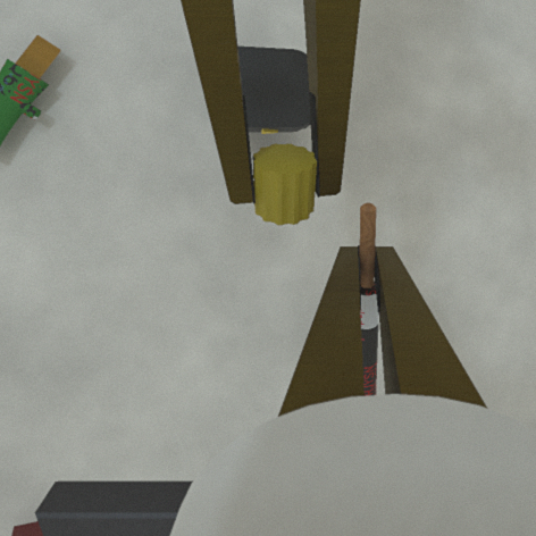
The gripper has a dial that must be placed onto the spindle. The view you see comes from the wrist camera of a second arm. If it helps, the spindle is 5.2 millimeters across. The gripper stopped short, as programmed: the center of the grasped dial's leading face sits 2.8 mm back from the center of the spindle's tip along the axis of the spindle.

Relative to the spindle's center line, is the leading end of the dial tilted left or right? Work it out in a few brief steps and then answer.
Leading end at (284, 207)
10 mm back along its center line: (284, 179)
If it were straight, that would be at (282, 176)
The difference has a component of 3.1 px right
At about 3.49 px/mm, that's 3.1 / 3.49 = 0.9 mm
Its tail end leans asin(0.9 / 10) = 5° that way, so its leading end points left
So: Left
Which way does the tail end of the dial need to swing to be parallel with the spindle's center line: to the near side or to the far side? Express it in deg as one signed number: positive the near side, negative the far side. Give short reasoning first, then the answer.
If it were straight, the dial would be seen about 63° from end-on
It's seen about 55° from end-on
Its tail end leans 63 - 55 = 8° to the near side, so its leading end points to the far side
So: -8
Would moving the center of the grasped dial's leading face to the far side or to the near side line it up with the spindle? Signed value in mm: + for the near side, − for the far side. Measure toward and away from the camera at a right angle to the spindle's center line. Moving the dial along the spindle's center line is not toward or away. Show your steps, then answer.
Leading end at (284, 207), spindle at (368, 204)
Gap along the axis ≈ 2.8 mm
Pushed straight on, it lands at (284, 215)
Its miss has a component of 8.6 px to the near side
Scale that way ≈ 1.48 px/mm
Offset = 8.6 / 1.48 = 5.8 mm
So: -5.8
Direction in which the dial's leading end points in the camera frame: [-0.10, 0.82, 0.56]
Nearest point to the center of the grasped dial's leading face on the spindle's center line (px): (368, 197)
